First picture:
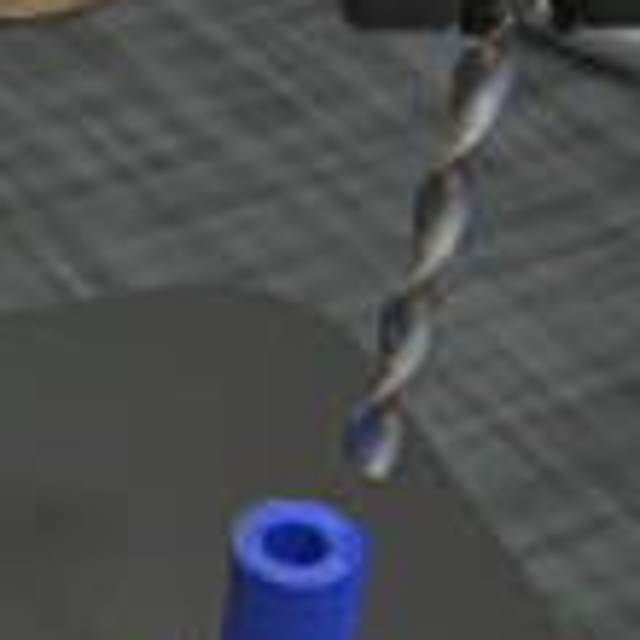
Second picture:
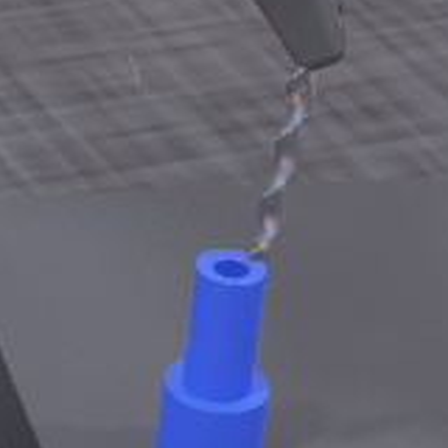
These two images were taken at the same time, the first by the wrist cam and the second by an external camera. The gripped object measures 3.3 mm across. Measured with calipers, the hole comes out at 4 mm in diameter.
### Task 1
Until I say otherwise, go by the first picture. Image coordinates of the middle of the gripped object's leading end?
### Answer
x=364, y=462
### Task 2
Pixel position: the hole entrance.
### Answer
x=296, y=542
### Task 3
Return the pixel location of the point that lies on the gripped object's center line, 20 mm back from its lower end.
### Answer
x=449, y=181
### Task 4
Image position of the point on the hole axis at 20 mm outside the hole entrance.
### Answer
x=331, y=276
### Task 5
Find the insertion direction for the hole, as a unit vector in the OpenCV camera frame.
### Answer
[-0.03, 0.85, 0.53]
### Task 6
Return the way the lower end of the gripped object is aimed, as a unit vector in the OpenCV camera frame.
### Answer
[-0.18, 0.88, 0.45]
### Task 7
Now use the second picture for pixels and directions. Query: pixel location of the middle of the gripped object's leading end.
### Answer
x=259, y=256
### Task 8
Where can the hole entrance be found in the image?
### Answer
x=231, y=267
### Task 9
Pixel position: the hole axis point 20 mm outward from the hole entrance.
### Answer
x=251, y=109
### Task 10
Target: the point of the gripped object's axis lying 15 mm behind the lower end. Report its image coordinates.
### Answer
x=286, y=149
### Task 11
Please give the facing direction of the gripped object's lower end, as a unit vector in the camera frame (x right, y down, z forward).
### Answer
[-0.13, 0.83, 0.54]
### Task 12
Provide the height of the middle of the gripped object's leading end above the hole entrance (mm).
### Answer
4 mm
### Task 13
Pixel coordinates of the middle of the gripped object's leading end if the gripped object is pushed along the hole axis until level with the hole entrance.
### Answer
x=255, y=288
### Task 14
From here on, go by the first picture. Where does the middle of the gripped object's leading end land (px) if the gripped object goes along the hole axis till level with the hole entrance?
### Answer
x=356, y=514
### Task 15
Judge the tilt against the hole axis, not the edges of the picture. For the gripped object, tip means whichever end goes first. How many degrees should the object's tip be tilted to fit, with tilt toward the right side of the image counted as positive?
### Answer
7°
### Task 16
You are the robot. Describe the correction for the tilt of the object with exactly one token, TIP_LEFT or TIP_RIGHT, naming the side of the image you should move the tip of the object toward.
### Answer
TIP_RIGHT
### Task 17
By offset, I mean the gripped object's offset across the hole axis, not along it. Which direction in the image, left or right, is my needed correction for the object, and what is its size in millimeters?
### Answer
Left, 3 mm
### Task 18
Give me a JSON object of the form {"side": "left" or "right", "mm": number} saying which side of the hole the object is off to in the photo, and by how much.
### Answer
{"side": "right", "mm": 3}
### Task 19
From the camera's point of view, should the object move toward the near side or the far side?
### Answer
Toward the near side.
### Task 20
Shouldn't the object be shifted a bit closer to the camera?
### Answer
Yes
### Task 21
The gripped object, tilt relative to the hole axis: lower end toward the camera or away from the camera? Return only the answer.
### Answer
toward
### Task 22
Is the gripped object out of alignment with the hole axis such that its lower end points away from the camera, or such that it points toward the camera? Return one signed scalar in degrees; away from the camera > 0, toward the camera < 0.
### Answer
-6
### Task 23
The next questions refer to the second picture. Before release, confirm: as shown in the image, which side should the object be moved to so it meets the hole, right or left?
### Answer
Left
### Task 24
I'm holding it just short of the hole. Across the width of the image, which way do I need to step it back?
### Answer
To the left.
